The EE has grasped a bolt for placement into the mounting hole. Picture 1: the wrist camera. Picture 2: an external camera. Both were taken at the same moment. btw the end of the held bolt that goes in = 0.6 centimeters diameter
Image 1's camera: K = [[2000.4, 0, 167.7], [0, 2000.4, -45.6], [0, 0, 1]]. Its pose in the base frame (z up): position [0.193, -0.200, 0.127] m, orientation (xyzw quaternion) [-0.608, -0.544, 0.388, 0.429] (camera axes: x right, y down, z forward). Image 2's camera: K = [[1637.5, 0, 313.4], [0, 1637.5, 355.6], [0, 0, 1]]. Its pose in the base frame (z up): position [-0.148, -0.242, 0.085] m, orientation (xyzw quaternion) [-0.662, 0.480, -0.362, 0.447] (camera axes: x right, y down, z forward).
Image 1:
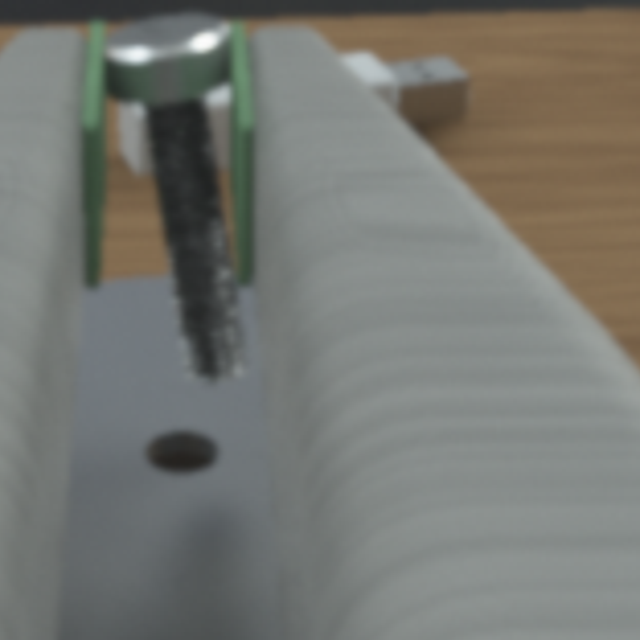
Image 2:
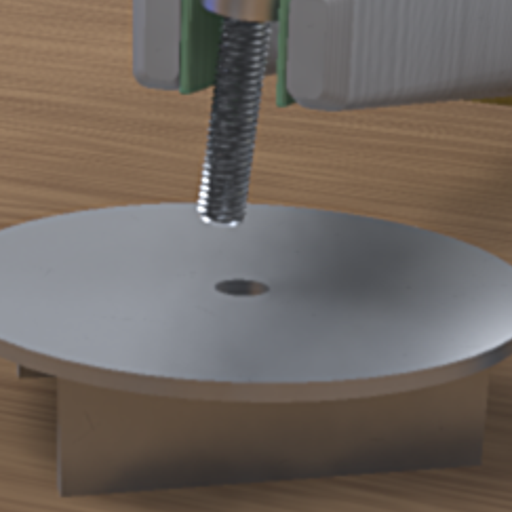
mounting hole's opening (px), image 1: (182, 452)
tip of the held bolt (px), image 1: (217, 369)
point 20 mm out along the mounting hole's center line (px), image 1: (181, 255)
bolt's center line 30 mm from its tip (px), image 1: (165, 49)
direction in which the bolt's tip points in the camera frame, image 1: [0.15, 0.96, 0.22]
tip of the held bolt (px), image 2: (221, 217)
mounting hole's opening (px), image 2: (241, 287)
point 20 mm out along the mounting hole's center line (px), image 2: (247, 128)
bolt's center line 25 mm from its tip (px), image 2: (246, 21)
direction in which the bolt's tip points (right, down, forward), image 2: [-0.14, 0.87, 0.48]
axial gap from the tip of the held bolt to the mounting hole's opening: 8.6 mm
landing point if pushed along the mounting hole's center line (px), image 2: (219, 283)
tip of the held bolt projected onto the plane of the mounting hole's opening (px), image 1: (216, 452)
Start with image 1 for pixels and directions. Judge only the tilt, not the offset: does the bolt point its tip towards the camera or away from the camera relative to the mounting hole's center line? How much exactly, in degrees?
towards, 6°
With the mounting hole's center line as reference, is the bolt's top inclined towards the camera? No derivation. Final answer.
no
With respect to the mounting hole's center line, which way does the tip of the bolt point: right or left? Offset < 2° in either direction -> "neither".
right
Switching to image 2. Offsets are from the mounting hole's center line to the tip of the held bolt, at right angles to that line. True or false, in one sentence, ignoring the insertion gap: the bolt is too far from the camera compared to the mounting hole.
True, it is too far from the camera.
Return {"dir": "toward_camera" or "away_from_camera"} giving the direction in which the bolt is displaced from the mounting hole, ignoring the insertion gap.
{"dir": "away_from_camera"}
